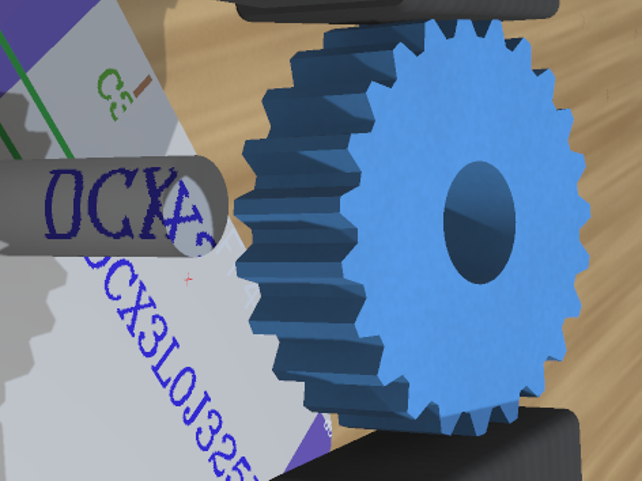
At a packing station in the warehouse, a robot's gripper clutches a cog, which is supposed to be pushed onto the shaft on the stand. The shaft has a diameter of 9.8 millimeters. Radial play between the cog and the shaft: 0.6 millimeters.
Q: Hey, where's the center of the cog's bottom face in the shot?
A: [381, 224]
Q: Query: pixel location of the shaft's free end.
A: [196, 206]
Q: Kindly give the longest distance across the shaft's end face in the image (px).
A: 102
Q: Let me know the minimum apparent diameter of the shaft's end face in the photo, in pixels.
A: 65
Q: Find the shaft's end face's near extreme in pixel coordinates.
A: [162, 206]
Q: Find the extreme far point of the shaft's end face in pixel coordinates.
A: [228, 206]
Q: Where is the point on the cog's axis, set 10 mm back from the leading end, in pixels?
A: [468, 222]
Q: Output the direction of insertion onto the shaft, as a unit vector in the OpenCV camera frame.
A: [-0.93, 0.03, 0.37]
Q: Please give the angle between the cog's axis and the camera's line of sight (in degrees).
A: 50
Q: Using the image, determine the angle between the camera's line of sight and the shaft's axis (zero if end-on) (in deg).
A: 52
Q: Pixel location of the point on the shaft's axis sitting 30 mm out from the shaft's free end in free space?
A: [475, 203]
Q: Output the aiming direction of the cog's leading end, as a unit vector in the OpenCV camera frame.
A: [-0.87, 0.04, 0.50]
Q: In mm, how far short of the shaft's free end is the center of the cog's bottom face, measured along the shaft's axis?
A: 18.7 mm
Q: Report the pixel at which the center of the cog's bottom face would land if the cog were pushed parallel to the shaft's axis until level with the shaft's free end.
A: [215, 224]
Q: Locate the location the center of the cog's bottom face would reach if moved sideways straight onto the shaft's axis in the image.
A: [364, 204]
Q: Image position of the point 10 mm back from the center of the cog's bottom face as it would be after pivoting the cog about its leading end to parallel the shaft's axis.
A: [477, 223]
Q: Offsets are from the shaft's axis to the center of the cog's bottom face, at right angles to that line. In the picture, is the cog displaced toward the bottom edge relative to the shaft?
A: Yes
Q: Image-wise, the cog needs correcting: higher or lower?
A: Higher
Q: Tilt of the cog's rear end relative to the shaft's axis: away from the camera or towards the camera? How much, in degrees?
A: 8° towards
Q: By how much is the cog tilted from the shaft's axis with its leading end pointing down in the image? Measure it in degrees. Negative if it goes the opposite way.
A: 1
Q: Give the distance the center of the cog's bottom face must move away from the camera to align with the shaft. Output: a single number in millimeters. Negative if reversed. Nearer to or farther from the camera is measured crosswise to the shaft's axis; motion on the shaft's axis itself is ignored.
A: -2.9
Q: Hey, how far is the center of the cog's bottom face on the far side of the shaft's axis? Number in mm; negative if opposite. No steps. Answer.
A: 2.9
